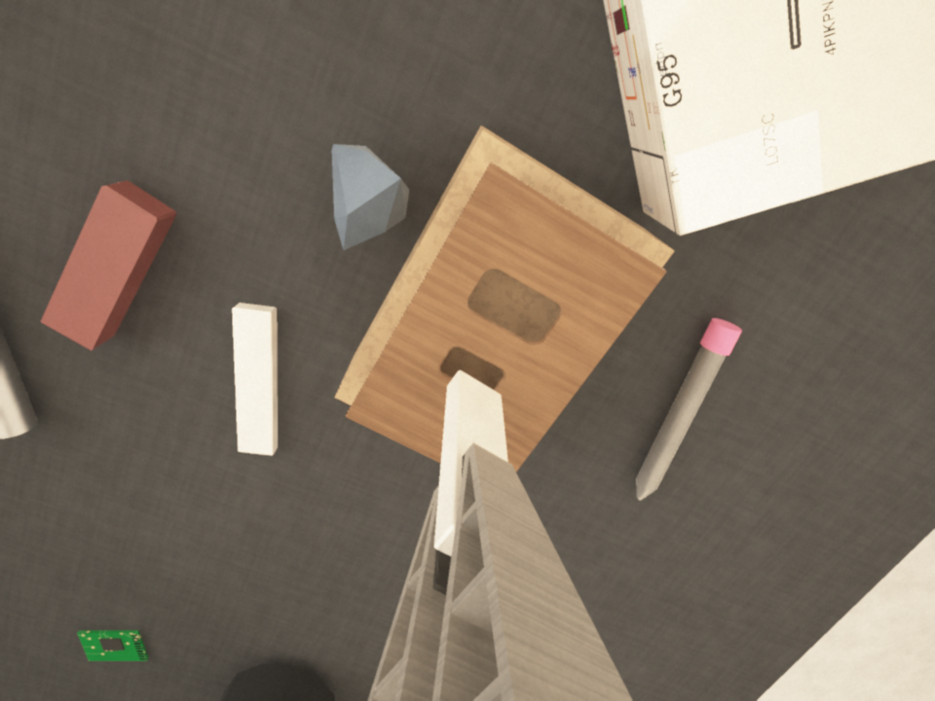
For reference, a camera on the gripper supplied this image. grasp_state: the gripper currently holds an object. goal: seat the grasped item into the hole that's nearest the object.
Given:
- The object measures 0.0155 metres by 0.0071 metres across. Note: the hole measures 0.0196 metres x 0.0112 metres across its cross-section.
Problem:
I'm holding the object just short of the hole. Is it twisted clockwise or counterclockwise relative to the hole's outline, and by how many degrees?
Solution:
Clockwise, 4 degrees.
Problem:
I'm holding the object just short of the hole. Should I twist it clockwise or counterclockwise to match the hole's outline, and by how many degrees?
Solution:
Counterclockwise, 4 degrees.
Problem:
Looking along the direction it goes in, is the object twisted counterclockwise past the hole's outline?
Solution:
No.
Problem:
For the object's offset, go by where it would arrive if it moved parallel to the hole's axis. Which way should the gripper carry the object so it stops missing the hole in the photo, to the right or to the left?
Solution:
It should carry it to the left.
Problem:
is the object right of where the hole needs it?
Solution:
yes
